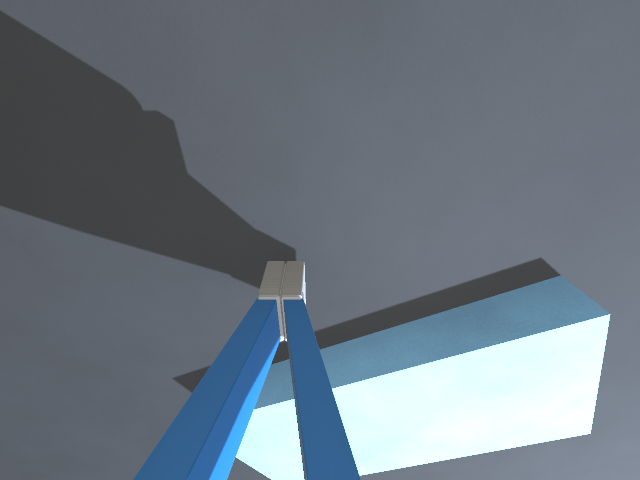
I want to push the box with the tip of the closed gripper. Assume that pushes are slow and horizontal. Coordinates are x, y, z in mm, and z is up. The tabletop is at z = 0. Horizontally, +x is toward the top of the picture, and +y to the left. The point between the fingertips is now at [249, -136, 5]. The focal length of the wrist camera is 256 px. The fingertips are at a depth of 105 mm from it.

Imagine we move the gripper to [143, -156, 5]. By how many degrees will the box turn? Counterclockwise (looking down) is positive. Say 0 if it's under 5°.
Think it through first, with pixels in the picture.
The push goes from [287, 283] to [331, 412].
In the picture, it goes mostly down.
The center of mass is at [389, 408]. Projected to the push's height, it's at [387, 397].
The push's line passes left of the center of mass.
Pushing down, left of the center of mass, turns it counterclockwise.
Answer: 30

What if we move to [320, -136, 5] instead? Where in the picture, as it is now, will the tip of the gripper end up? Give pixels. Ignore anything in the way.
[269, 76]

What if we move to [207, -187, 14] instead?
[401, 363]

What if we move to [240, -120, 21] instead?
[242, 328]

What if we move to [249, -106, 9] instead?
[210, 290]

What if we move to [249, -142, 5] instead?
[303, 282]
